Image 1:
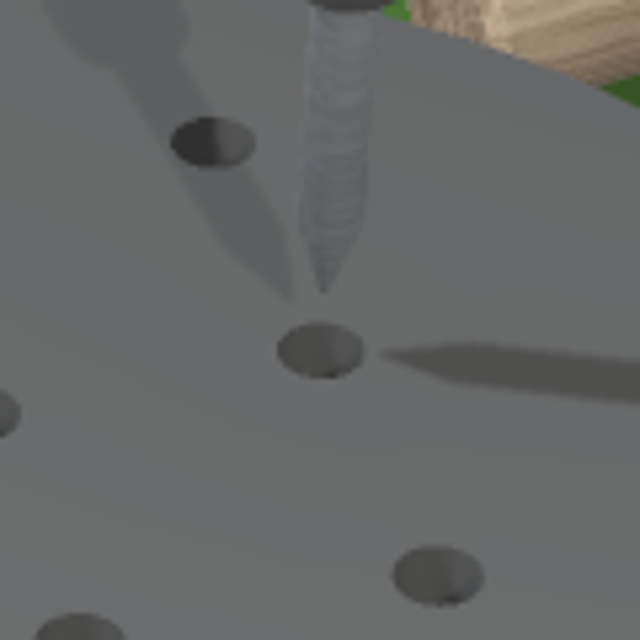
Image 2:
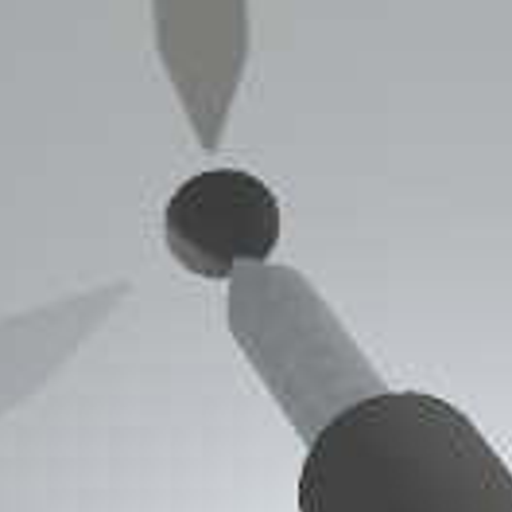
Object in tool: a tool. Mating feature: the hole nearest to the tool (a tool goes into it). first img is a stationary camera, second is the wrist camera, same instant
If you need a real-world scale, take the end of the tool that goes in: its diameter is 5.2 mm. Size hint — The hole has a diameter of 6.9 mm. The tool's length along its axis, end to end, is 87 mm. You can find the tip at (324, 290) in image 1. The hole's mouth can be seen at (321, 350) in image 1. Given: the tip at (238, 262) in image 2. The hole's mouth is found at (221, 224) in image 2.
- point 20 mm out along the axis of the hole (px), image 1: (336, 134)
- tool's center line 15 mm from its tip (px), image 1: (335, 147)
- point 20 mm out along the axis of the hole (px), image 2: (249, 358)
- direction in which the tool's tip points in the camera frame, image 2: [-0.15, -0.41, 0.90]
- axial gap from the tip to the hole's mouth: 6.1 mm
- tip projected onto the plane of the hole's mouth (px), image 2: (230, 224)
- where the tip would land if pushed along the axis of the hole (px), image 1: (319, 354)
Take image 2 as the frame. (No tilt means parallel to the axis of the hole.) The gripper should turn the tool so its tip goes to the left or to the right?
So the tip goes to the right.
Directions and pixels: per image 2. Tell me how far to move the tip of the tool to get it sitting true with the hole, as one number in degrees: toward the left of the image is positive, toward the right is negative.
-9°
